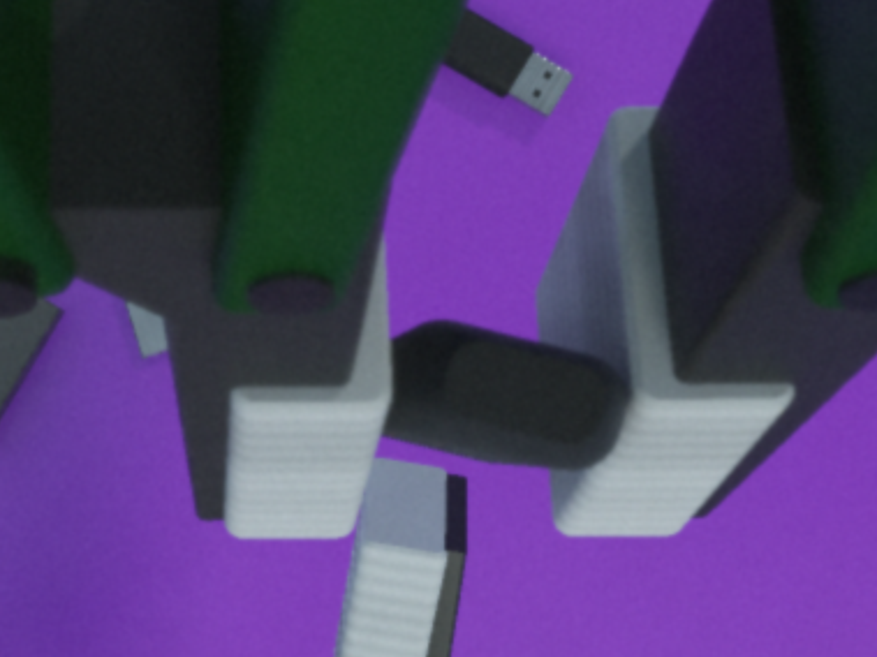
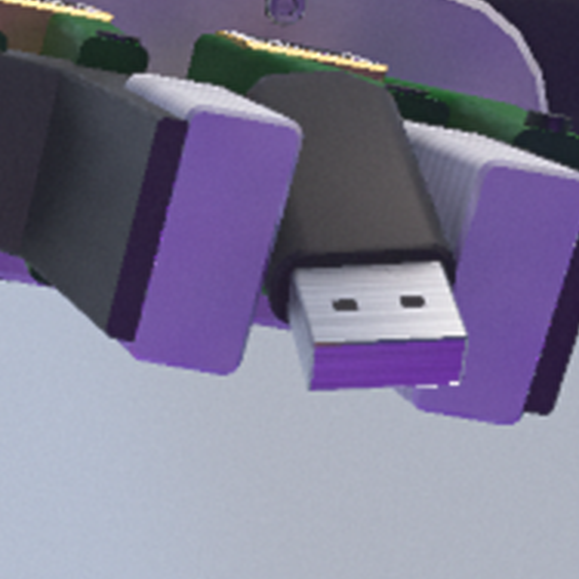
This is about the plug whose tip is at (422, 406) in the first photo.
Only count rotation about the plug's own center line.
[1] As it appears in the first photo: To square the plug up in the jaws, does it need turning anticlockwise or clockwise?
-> anticlockwise
